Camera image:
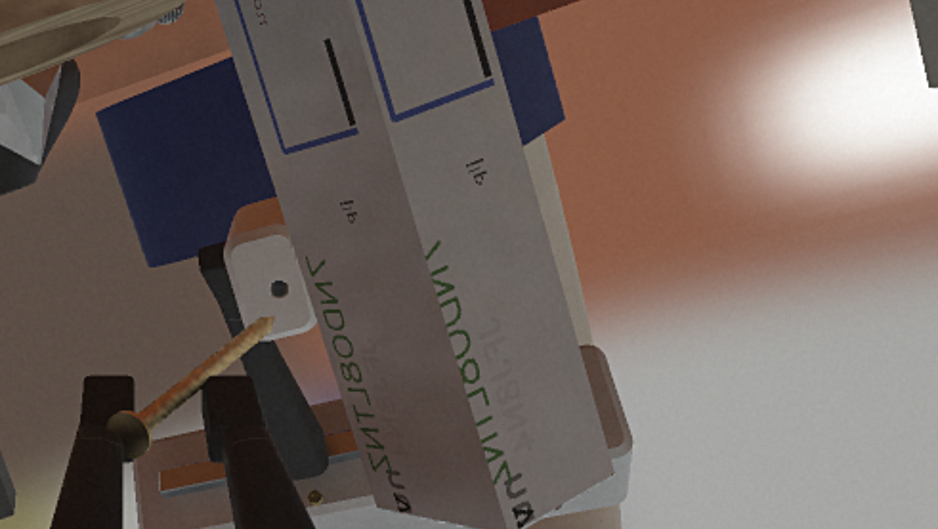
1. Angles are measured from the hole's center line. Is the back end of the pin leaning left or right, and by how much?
Left, 19°

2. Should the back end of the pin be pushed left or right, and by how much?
Right, 19°

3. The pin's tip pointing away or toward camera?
toward

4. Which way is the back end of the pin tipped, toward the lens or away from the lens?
Away from the lens

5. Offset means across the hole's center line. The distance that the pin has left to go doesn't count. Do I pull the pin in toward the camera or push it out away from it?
Push it out away from the camera, 1.2 mm.

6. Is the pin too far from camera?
No

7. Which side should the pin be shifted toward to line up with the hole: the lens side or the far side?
the far side
